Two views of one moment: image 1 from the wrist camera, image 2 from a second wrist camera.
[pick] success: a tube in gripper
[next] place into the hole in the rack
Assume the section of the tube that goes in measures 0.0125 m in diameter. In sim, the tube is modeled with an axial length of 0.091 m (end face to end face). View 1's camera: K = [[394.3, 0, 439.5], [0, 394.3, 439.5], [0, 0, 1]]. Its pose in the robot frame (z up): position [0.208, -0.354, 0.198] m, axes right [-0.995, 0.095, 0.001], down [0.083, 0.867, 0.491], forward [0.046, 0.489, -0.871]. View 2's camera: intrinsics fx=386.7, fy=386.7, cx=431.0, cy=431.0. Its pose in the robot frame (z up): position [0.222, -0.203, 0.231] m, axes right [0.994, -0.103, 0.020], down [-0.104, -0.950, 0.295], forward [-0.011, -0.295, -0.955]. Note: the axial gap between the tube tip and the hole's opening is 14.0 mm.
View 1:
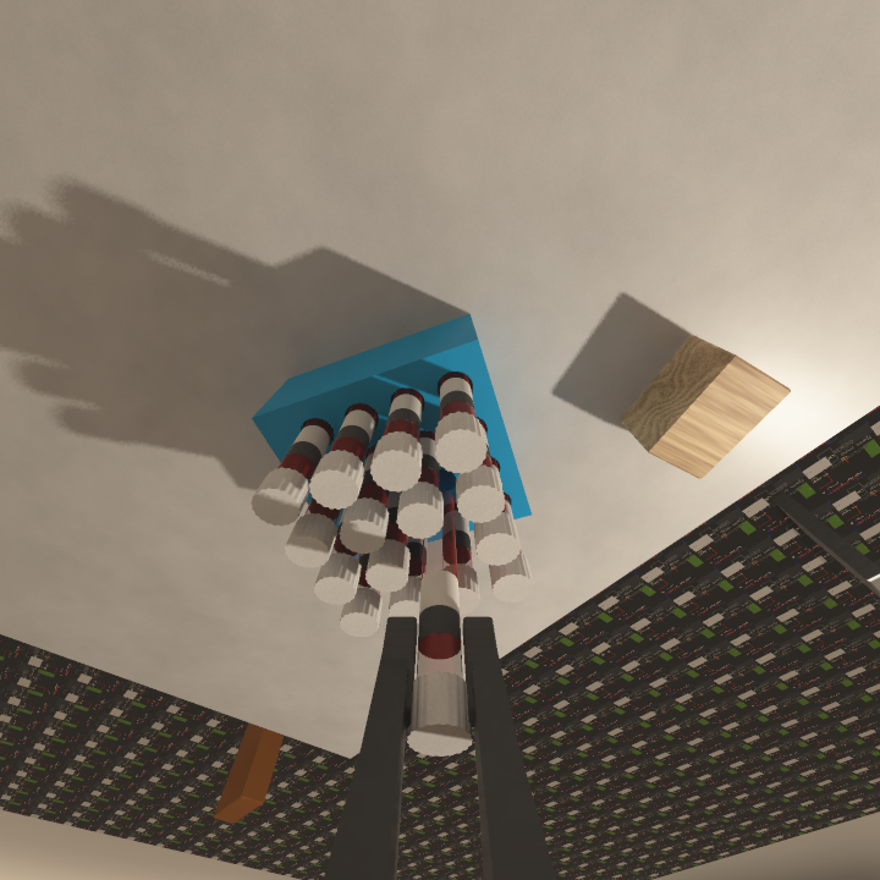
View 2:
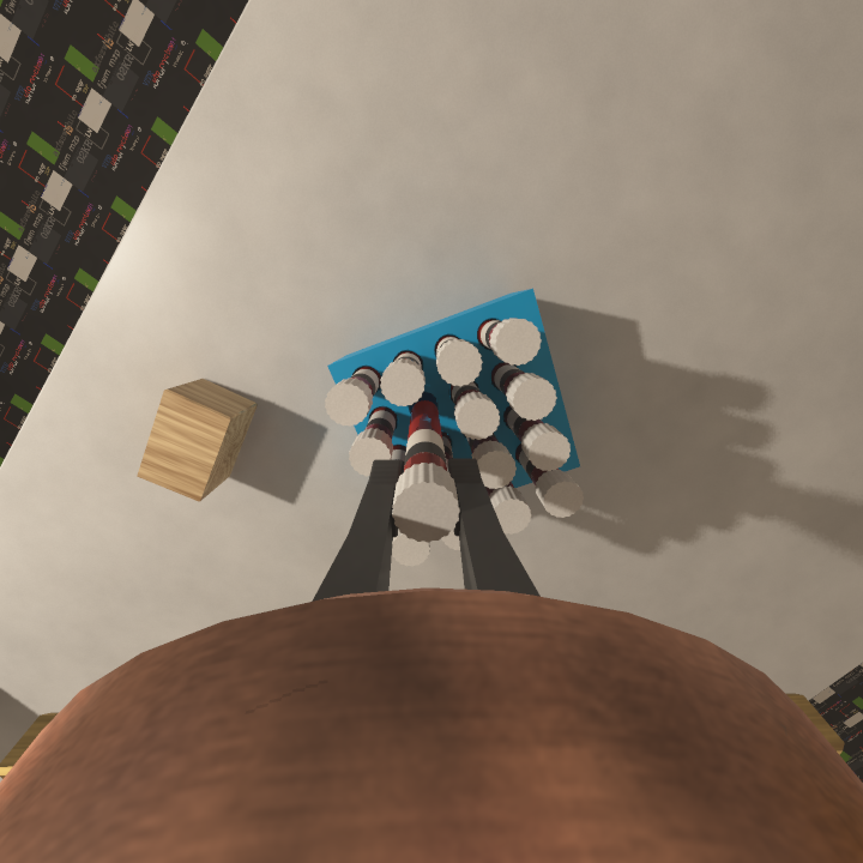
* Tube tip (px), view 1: (439, 500)
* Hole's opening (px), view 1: (440, 481)
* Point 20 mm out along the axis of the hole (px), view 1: (440, 508)
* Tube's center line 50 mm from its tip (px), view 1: (439, 595)
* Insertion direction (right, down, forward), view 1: [0.00, -0.49, 0.87]
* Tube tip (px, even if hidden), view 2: (424, 413)
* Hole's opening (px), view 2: (423, 406)
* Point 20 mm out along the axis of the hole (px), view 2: (423, 416)
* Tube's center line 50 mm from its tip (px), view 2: (425, 451)
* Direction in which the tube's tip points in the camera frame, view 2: [-0.02, -0.30, 0.96]
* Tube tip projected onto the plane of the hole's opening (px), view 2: (424, 406)
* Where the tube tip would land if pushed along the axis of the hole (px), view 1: (439, 481)
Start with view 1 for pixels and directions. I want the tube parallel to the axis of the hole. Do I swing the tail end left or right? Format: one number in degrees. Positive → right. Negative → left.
0
